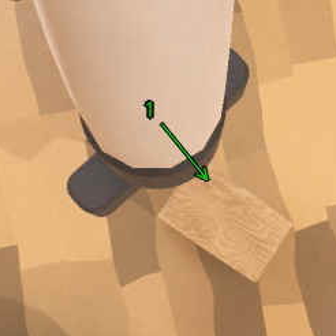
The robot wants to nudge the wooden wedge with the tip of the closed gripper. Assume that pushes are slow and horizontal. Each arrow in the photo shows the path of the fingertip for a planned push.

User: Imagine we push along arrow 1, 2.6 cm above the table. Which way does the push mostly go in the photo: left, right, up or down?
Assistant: down

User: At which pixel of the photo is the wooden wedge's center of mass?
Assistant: [213, 212]

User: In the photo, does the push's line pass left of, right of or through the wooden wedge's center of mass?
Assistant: Right of it

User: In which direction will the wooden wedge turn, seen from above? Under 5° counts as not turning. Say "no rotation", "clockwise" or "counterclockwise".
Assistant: clockwise
